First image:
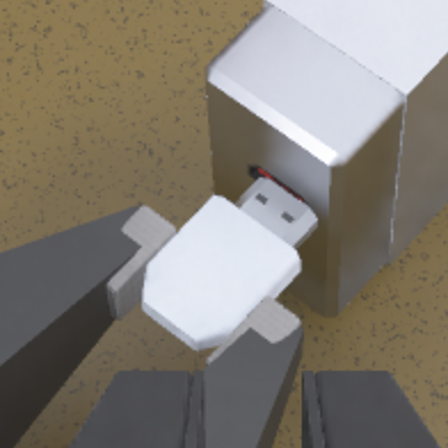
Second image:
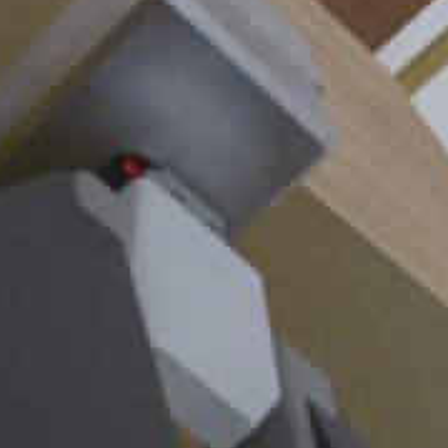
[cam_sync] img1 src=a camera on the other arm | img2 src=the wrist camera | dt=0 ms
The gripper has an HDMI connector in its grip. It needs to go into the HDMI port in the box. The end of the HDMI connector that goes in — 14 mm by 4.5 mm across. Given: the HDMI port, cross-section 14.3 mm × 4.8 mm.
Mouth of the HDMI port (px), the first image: x=280, y=189
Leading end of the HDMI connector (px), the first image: x=289, y=198
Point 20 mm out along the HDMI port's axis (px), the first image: x=210, y=262
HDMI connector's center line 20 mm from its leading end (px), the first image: x=219, y=272
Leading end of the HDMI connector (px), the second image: x=182, y=205
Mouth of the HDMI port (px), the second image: x=155, y=193
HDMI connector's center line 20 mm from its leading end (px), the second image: x=185, y=303
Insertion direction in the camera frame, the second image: [0.00, -0.29, 0.96]
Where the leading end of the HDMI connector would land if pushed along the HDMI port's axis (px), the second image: x=182, y=200
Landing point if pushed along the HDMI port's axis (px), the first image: x=293, y=194
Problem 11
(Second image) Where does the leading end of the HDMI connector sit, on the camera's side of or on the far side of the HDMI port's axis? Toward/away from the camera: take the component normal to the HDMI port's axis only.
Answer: Far side
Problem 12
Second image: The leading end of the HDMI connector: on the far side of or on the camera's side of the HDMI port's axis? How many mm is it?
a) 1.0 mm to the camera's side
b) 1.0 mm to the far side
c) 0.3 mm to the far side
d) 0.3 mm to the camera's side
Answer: b
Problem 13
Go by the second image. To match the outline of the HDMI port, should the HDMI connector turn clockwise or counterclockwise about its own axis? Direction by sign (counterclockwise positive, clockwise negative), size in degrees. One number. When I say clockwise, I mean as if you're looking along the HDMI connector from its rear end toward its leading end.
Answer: 0
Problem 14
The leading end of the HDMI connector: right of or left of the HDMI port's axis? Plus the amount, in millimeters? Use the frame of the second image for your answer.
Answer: 3.5 mm right
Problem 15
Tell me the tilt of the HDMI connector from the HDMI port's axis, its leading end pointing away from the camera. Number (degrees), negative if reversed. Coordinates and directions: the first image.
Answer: 0
